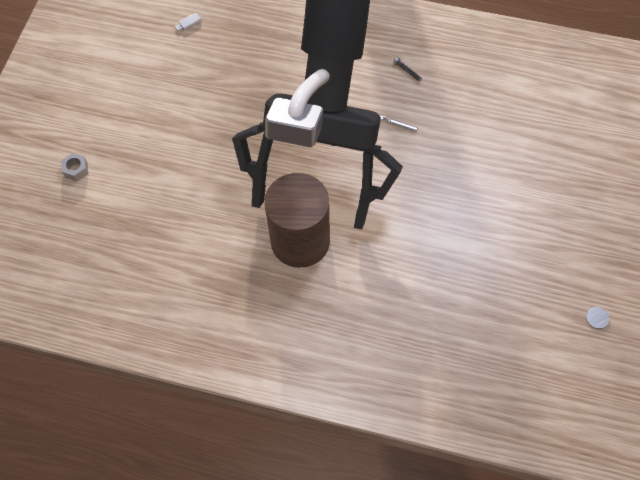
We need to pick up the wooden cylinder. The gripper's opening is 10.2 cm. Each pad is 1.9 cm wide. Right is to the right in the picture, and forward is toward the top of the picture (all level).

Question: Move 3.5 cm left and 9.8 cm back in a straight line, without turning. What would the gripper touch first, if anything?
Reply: The wooden cylinder
